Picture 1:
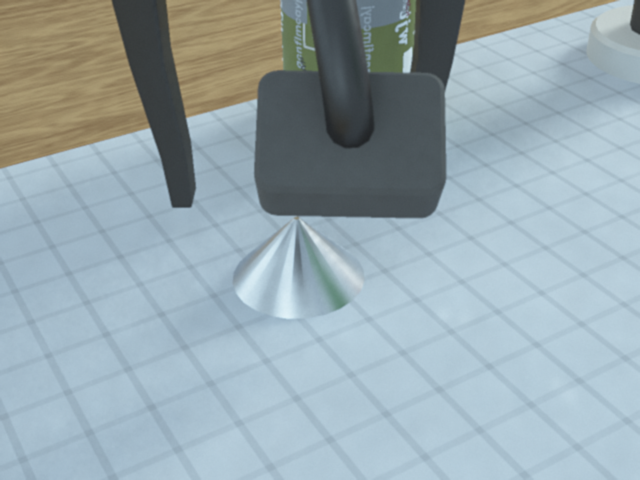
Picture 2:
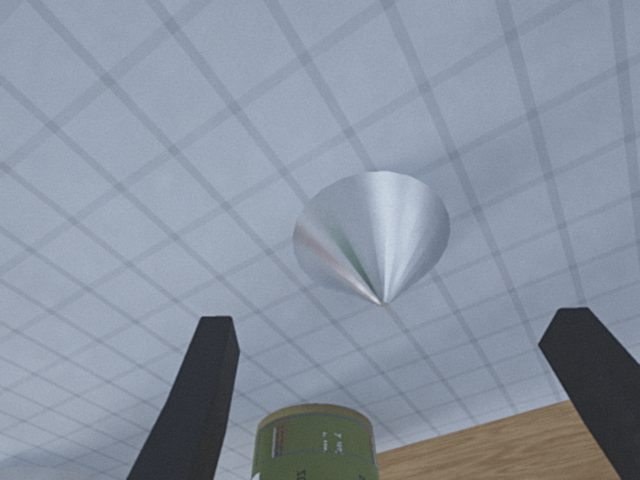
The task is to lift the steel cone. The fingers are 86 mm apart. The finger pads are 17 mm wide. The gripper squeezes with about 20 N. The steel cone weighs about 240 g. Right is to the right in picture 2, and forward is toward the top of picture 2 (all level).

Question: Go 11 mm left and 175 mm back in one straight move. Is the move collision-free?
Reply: No
